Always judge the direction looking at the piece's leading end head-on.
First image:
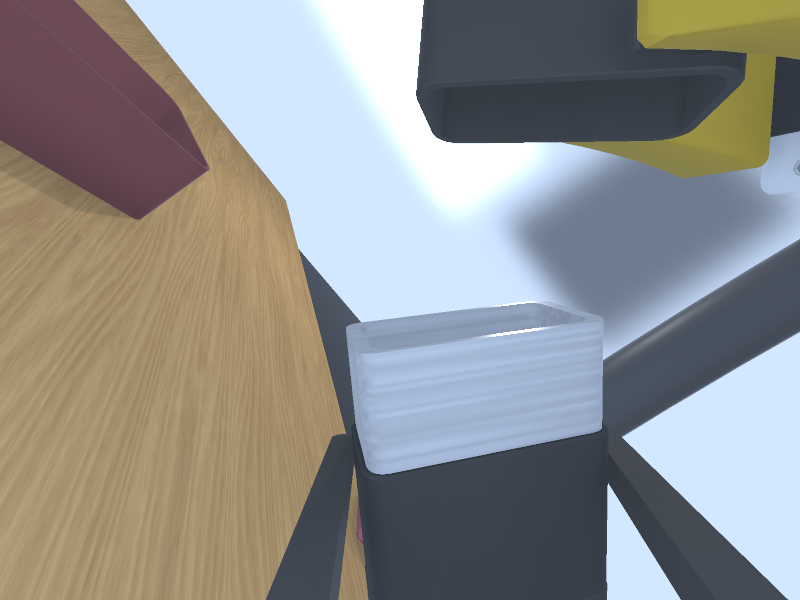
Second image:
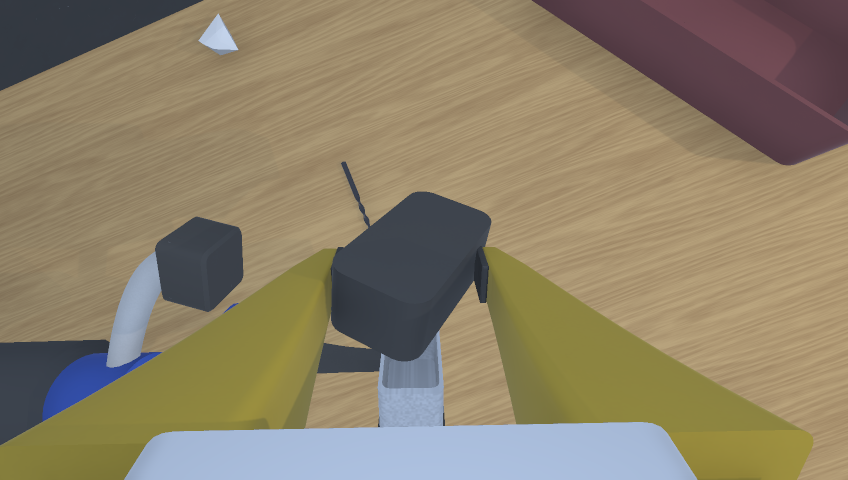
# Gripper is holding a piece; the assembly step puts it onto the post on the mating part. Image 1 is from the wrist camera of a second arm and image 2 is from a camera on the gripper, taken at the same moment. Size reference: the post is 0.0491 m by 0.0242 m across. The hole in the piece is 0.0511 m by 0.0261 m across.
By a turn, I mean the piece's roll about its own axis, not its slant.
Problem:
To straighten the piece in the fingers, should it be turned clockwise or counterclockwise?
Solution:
Clockwise
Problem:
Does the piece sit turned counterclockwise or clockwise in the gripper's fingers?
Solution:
Counterclockwise
